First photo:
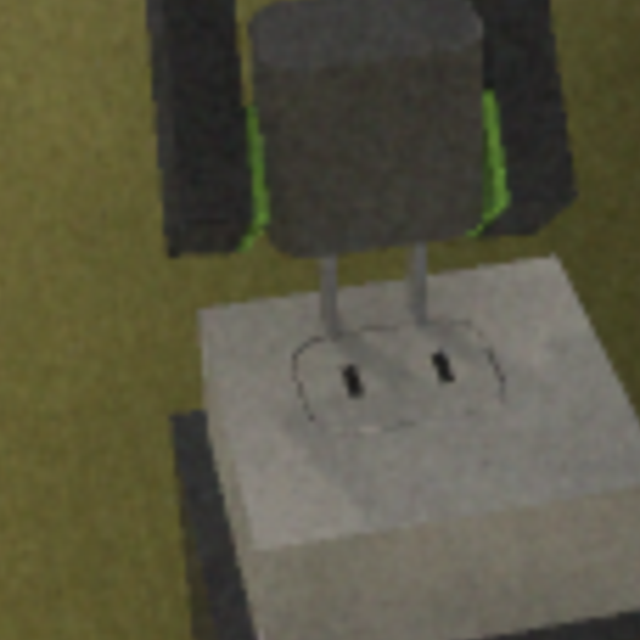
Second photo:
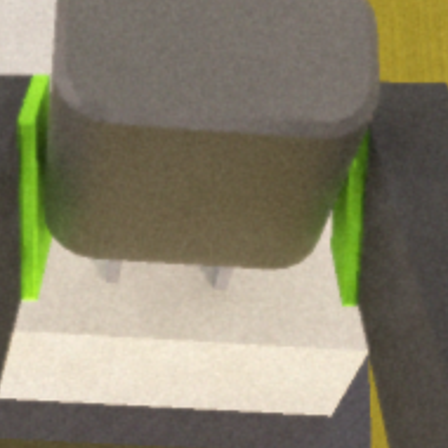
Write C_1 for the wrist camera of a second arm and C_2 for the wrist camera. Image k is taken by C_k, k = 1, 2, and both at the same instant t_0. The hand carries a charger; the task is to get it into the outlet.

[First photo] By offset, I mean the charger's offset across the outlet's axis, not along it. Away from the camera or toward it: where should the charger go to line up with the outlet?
Toward it
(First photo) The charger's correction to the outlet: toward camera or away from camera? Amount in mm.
Toward camera, 11.4 mm.
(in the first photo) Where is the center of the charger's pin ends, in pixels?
(373, 323)
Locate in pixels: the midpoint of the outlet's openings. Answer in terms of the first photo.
(397, 374)
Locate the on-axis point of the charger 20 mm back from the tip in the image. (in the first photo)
(370, 208)
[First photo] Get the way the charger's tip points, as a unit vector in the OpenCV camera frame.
[0.05, 0.87, 0.48]
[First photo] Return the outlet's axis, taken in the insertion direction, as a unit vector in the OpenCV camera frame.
[0.05, 0.87, 0.48]
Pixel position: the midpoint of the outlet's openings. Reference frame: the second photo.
(162, 174)
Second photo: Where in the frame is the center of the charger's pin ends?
(166, 263)
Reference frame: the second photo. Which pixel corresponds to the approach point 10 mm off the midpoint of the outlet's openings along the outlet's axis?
(170, 135)
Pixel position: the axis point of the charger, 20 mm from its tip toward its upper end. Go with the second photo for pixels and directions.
(184, 186)
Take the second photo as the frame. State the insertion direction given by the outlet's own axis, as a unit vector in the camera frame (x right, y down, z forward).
[-0.12, 0.45, 0.89]
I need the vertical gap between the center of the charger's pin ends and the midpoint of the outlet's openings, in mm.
0.2
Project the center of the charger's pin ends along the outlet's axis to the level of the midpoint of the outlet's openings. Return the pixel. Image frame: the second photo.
(166, 263)
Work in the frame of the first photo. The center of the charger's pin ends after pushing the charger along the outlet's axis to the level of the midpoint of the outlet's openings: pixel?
(373, 324)
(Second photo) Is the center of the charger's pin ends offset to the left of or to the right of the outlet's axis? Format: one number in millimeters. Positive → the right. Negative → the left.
+2.8
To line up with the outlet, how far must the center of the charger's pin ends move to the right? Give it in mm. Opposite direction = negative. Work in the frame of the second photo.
-2.8
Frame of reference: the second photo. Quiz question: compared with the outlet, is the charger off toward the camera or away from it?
Toward it
